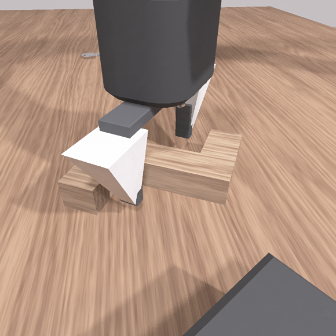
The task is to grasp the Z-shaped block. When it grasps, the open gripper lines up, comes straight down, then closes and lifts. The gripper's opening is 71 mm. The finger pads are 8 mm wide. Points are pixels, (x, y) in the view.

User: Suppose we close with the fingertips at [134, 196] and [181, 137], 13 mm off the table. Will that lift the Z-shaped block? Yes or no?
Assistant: Yes
